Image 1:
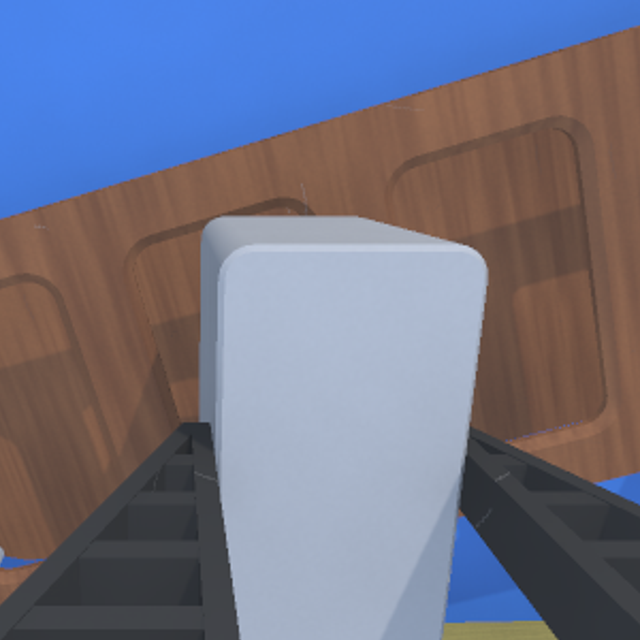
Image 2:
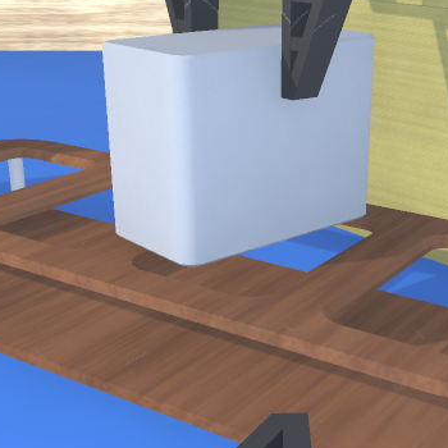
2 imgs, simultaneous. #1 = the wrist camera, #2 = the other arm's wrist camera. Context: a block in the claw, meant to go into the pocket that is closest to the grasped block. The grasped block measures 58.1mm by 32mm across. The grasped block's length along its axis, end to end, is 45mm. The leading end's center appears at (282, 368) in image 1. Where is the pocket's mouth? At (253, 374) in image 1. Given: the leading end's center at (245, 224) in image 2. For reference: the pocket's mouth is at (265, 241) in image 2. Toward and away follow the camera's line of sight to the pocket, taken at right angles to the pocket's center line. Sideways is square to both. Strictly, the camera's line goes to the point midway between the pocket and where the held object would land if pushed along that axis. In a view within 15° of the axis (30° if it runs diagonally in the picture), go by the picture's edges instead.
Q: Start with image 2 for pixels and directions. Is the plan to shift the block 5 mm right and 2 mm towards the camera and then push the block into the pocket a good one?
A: Not yet. Turn the block 16.3° counterclockwise, as seen from its back end. Then make that move, and guide it straight in.
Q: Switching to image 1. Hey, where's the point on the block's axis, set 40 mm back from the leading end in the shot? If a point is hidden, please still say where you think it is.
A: (331, 458)
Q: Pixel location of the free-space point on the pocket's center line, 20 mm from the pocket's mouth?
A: (267, 412)
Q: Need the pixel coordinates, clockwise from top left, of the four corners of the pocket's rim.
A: (125, 253), (303, 200), (369, 484), (211, 524)
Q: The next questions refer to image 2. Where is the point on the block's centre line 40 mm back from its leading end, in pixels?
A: (243, 58)
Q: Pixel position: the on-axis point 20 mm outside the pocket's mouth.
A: (266, 162)
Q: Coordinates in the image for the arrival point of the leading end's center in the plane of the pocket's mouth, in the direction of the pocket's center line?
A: (244, 237)
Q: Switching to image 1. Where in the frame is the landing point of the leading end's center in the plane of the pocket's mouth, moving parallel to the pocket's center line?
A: (279, 363)
